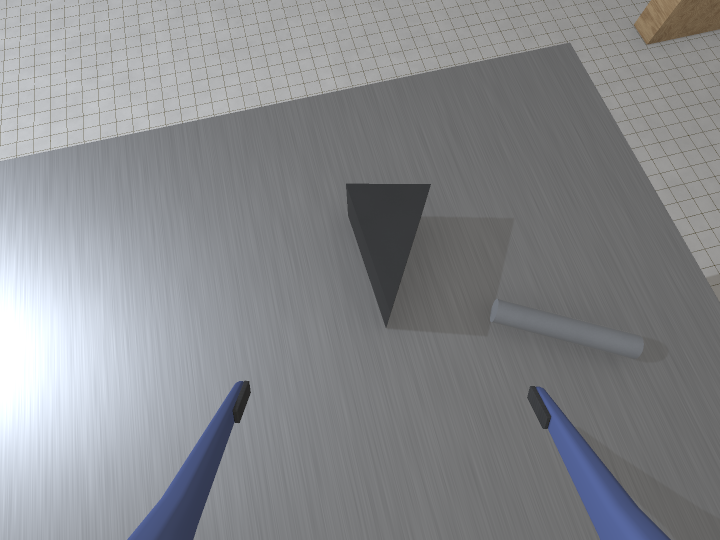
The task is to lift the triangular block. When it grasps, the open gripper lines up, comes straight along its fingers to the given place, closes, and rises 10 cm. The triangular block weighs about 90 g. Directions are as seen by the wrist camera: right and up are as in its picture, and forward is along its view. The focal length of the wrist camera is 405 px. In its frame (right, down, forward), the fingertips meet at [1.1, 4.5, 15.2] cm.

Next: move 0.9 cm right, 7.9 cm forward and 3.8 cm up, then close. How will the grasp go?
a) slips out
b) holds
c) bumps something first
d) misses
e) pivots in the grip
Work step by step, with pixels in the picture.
Open fingertips: [302, 279] and [485, 282]
Their height above the table: 4.9 cm
Way in: clear.
Between the pads: nothing. They close 0.3 cm to the side of it.
Answer: d
